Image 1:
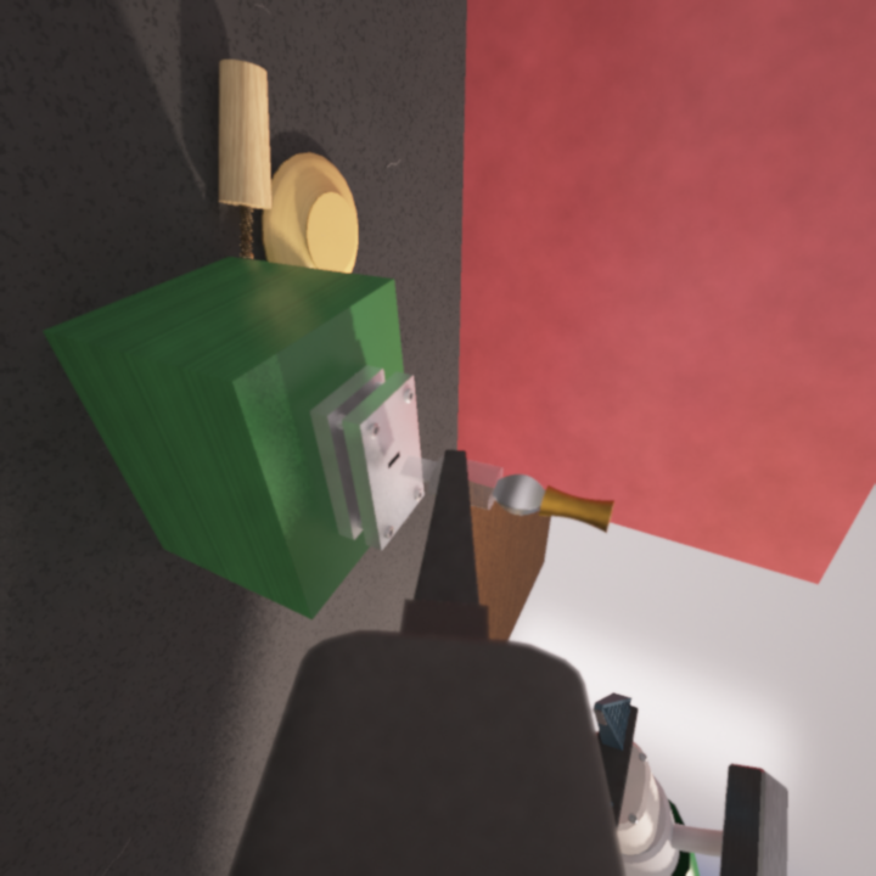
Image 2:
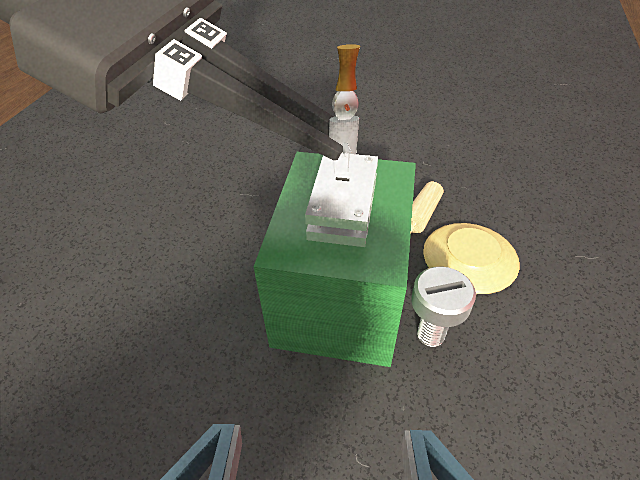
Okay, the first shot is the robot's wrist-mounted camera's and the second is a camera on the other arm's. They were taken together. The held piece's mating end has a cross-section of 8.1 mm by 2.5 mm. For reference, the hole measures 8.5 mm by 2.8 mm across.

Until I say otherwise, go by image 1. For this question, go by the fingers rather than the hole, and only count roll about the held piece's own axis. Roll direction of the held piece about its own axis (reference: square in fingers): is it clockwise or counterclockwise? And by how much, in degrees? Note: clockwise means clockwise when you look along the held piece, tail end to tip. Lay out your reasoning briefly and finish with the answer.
Across its tip, its midline runs from x=400, y=474 to x=408, y=457
Square in the fingers, that would run from x=399, y=471 to x=409, y=461
So it's rolled about 30° counterclockwise
Answer: 30 degrees counterclockwise

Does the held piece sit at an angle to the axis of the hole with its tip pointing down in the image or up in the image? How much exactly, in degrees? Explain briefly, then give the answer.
Tip at x=404, y=465
50 mm back along its center line: x=536, y=498
If it were straight, that would be at x=535, y=505
The difference has a component of 7.0 px up in the image
At about 3.03 px/mm, that's 7.0 / 3.03 = 2.3 mm
Its tail end leans asin(2.3 / 50) = 3° that way, so its tip points down in the image
Answer: 3 degrees down

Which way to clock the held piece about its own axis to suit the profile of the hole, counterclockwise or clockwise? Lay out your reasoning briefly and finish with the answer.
Across its tip, its midline runs from x=400, y=474 to x=408, y=457
Matched to the hole, that would run from x=399, y=472 to x=409, y=459
So it's rolled about 22° counterclockwise
Answer: Clockwise

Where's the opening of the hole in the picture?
x=394, y=459

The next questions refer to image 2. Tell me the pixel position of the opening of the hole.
x=342, y=179

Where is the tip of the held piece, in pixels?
x=341, y=172

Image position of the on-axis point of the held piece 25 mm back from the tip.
x=343, y=136

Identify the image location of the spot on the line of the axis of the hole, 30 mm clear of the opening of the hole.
x=343, y=136

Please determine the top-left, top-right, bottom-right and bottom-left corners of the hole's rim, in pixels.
x=336, y=177, x=349, y=178, x=349, y=181, x=335, y=180

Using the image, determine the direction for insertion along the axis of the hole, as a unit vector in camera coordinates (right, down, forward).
[0.02, 0.68, 0.73]

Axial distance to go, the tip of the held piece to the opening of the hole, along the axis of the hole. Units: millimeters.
5.1 mm

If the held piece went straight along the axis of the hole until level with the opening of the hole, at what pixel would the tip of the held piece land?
x=341, y=179

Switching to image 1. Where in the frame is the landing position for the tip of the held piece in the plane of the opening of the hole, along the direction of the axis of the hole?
x=393, y=462
